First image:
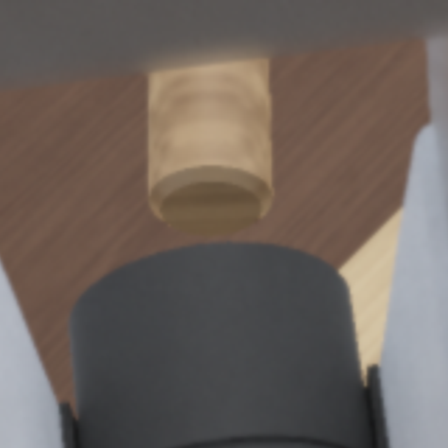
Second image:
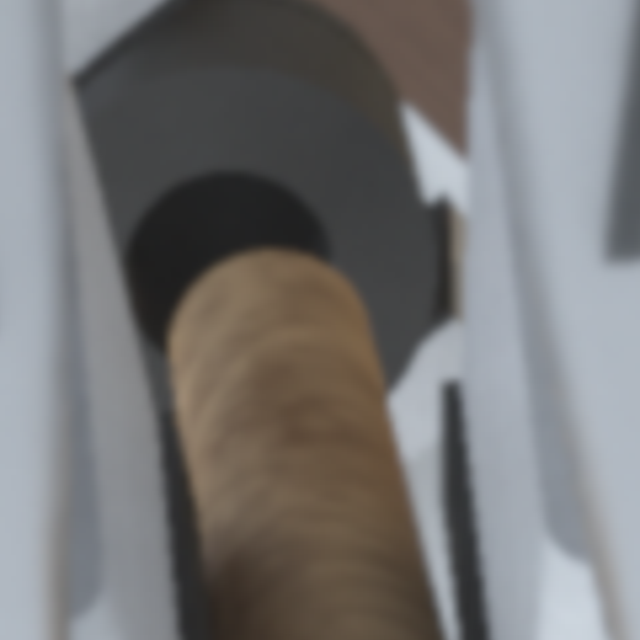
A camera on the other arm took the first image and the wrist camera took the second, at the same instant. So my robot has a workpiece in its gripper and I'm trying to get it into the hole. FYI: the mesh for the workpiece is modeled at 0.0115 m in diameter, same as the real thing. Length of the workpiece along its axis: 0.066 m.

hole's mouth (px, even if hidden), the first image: (210, 317)
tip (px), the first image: (210, 209)
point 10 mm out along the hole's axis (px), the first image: (198, 219)
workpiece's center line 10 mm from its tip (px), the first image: (209, 115)
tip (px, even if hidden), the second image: (269, 338)
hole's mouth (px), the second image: (229, 275)
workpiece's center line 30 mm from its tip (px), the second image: (315, 584)
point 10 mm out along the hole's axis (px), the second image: (231, 329)
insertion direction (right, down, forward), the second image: [-0.03, -0.49, 0.87]
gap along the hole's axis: 12 mm
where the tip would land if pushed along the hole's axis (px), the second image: (264, 273)
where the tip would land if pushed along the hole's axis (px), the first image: (225, 325)
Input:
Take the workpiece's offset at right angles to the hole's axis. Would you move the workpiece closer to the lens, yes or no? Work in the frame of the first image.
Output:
Yes
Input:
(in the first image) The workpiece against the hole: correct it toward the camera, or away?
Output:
toward the camera
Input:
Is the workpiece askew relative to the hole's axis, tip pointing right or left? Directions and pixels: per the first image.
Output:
left
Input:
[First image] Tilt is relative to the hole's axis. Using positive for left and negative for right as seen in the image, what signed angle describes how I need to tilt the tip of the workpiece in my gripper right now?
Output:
-5°
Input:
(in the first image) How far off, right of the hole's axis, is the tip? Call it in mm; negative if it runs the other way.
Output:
1
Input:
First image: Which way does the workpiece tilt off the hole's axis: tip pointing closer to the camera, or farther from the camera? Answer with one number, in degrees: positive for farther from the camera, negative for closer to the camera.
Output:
1
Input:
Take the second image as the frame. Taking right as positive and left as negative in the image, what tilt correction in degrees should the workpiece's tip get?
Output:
3°
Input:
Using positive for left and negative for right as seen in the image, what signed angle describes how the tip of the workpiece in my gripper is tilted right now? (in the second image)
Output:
3°
